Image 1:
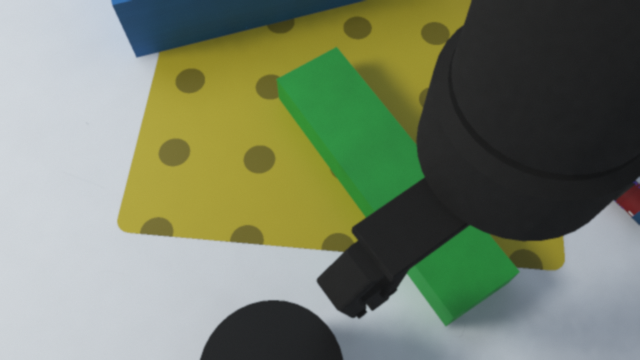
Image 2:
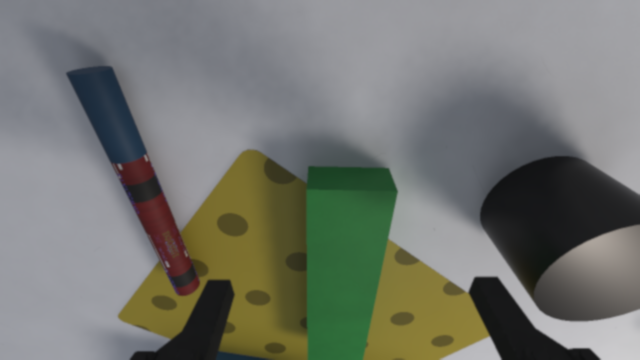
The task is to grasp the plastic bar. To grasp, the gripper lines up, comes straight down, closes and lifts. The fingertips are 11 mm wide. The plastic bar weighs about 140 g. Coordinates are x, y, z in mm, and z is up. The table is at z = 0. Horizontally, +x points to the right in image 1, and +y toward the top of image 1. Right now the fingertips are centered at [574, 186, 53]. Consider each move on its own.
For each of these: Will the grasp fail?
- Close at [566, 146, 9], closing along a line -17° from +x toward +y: Yes.
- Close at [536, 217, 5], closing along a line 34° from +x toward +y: No.
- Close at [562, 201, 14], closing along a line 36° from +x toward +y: No.
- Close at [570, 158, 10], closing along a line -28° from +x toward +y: Yes.
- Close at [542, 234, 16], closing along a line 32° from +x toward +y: No.
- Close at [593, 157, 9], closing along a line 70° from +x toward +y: Yes.
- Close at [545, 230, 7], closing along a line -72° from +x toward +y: Yes.
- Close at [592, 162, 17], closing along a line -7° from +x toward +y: Yes.
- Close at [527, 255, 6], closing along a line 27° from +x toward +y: No.
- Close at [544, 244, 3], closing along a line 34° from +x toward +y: No.
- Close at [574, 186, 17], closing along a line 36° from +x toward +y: No.
